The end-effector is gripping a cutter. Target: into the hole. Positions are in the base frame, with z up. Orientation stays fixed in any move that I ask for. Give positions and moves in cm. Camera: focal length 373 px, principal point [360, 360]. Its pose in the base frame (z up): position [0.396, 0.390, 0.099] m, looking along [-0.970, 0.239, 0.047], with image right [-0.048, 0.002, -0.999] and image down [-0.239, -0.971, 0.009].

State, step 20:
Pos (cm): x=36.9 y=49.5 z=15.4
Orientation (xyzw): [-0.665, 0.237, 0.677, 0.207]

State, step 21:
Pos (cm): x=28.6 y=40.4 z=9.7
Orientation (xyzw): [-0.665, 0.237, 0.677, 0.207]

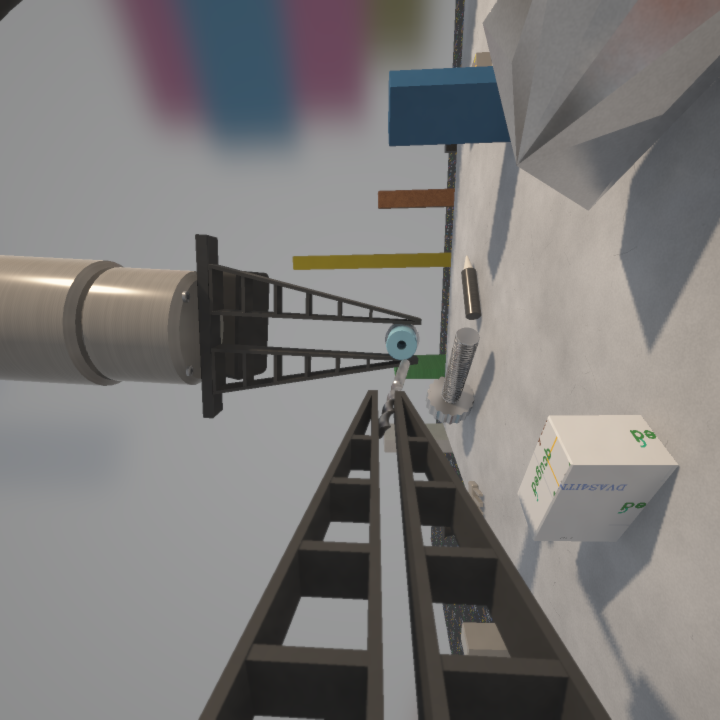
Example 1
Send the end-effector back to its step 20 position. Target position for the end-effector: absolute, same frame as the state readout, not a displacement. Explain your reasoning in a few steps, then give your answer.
Now at x=28.6 y=40.4 z=9.7
Move by x=8.3 y=9.1 z=5.7
x: 28.6 + 8.3 = 36.9
y: 40.4 + 9.1 = 49.5
z: 9.7 + 5.7 = 15.4
Answer: x=36.9 y=49.5 z=15.4
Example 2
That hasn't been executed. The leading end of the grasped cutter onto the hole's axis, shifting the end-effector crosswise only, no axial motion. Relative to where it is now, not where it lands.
x=0.1 y=0.3 z=0.2
